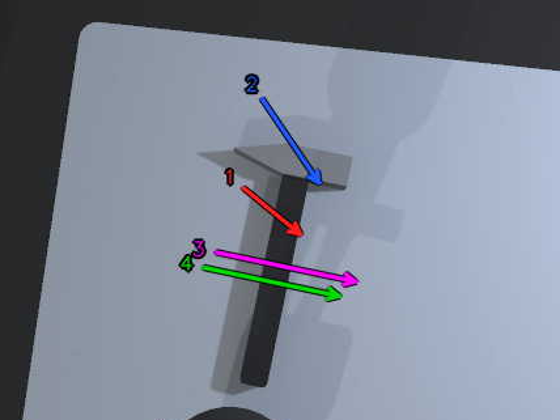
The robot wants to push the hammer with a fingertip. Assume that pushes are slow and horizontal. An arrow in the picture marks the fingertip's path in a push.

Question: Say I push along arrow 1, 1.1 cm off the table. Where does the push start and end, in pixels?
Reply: From (243, 188) to (300, 234)

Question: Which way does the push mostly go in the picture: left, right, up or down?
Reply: right

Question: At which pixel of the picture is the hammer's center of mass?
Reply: (299, 176)

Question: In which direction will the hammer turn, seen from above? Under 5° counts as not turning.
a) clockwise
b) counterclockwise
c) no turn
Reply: b
